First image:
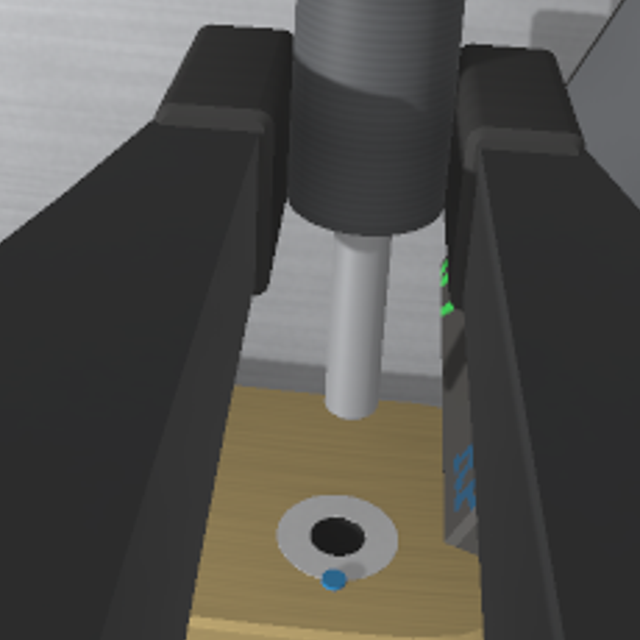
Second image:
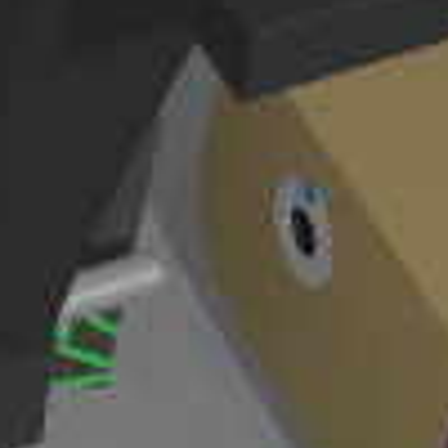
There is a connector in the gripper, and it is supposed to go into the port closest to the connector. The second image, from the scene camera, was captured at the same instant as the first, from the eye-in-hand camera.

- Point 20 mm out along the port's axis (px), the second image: (100, 287)
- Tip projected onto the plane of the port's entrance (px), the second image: (302, 230)
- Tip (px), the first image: (350, 408)
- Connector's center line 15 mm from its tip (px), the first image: (362, 236)

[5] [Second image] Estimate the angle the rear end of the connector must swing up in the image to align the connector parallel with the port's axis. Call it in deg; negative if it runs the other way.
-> 2
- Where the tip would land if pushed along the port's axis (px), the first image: (339, 537)
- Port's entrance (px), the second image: (303, 231)
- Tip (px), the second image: (160, 269)
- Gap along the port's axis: 14 mm
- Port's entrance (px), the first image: (337, 536)
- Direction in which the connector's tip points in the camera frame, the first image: [-0.08, 0.92, 0.38]

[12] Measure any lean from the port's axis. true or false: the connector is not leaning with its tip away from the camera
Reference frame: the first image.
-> true

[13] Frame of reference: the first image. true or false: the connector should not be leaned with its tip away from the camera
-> false
